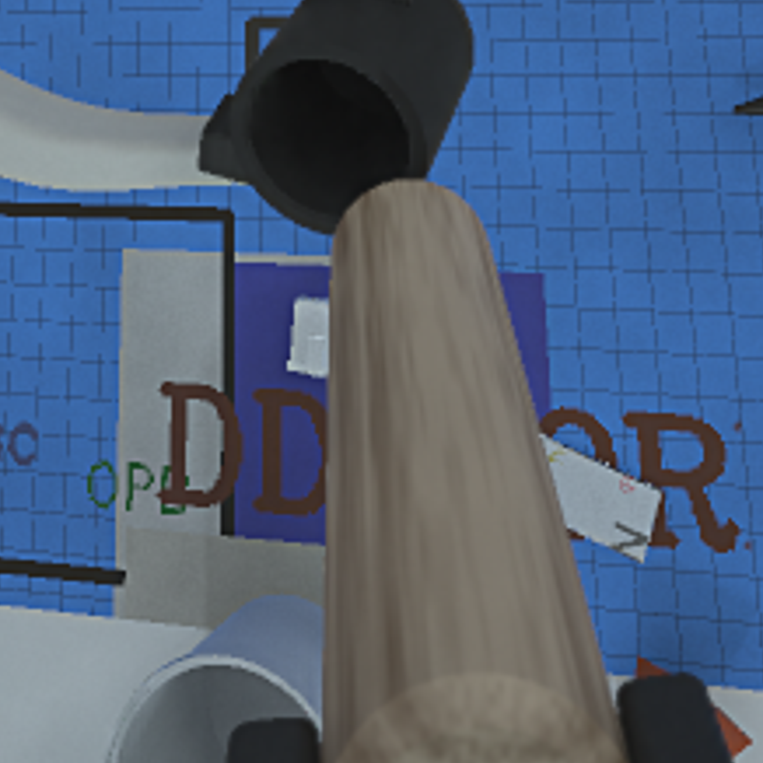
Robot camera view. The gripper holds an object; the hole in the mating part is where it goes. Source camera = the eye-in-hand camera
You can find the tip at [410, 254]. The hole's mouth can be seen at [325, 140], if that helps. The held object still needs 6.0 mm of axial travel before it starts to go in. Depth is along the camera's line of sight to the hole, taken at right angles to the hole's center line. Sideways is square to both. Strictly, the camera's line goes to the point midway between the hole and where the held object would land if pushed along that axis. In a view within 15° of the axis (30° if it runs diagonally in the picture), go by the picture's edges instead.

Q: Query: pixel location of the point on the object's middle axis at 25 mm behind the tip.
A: [421, 348]
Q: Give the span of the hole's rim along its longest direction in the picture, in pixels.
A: 174
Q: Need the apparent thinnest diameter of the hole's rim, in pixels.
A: 142
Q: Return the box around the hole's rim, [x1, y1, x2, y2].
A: [247, 61, 407, 219]
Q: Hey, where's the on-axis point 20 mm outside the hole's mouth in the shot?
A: [278, 220]
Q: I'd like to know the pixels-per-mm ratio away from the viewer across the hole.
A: 5.7
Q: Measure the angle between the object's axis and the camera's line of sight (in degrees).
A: 25
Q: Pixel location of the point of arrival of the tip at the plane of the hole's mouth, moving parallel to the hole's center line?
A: [420, 229]
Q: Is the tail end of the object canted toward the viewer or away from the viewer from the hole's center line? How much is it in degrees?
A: 18° toward
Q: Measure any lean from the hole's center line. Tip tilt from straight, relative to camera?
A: 18° away from the camera.
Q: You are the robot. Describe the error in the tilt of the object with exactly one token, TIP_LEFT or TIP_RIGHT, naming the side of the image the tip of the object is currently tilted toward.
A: TIP_LEFT
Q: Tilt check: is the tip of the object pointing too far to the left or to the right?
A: left
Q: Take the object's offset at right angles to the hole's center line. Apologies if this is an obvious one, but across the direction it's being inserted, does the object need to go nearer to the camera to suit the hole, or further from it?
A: nearer
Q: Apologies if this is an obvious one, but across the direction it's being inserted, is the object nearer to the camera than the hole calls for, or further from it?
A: further
